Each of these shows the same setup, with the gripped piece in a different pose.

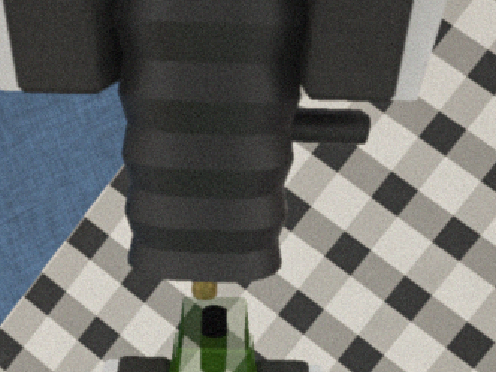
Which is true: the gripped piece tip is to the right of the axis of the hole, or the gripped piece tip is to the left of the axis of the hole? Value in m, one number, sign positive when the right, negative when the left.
-0.0014
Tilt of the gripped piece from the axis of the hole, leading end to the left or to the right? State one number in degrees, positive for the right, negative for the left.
-1
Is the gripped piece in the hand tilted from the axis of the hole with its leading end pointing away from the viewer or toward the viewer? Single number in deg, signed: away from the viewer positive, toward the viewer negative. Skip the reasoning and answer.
1
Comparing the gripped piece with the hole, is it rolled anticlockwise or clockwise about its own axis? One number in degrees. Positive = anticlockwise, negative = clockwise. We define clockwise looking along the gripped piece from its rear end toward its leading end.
0
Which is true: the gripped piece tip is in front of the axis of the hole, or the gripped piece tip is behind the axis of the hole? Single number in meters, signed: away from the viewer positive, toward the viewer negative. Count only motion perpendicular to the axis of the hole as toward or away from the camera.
0.0004
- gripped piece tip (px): (204, 285)

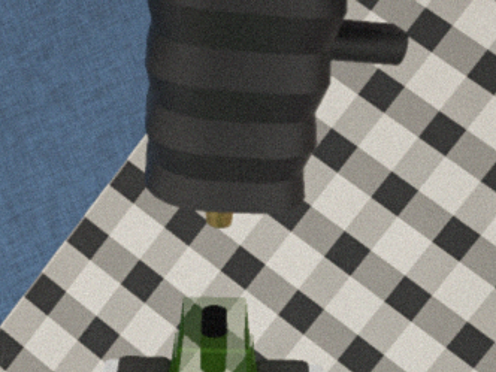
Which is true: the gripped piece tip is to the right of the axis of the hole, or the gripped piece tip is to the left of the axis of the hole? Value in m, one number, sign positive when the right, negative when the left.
0.0000
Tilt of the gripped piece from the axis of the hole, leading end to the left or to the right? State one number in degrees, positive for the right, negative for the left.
-4
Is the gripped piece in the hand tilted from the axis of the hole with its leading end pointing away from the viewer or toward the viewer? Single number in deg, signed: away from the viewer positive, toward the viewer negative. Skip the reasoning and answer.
10
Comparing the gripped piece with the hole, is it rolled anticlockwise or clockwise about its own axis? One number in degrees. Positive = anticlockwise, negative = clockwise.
6
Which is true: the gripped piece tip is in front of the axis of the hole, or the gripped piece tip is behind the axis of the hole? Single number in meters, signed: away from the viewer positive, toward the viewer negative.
0.0036
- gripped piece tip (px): (217, 211)

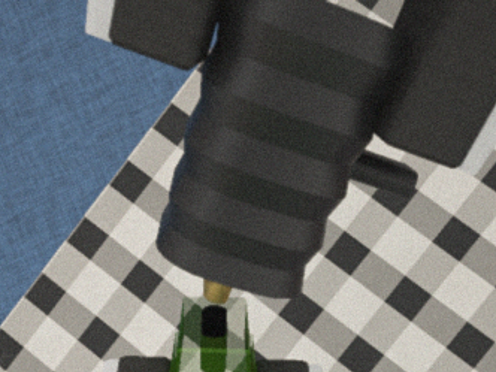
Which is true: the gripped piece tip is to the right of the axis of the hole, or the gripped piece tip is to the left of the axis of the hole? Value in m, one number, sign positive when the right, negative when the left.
-0.0001
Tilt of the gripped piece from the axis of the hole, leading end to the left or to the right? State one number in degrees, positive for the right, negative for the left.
-17
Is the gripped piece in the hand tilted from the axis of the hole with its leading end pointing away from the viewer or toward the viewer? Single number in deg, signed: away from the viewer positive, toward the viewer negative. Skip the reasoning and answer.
0
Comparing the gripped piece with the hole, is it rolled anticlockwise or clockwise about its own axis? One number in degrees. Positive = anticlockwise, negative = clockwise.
1
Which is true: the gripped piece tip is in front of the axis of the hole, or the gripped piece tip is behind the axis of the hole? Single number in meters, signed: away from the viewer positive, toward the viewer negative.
0.0000
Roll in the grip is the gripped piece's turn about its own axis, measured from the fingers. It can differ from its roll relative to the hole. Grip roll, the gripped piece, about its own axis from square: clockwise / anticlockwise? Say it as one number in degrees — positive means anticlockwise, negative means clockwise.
4
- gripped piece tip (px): (214, 288)

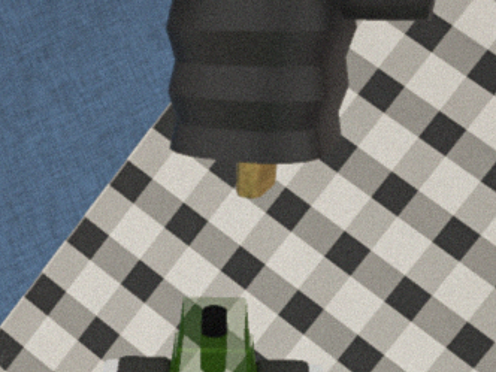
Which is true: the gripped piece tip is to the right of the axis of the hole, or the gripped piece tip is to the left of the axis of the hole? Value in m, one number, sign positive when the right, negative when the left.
0.0049
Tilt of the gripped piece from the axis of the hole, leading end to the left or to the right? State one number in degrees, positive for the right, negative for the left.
0
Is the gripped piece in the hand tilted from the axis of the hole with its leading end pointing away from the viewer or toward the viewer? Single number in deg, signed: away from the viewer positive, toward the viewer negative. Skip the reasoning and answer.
0
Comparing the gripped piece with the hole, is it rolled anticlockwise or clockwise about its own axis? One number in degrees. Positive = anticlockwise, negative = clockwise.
-22
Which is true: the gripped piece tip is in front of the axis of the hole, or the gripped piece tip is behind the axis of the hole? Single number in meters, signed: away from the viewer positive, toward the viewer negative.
0.0065
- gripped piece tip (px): (256, 189)
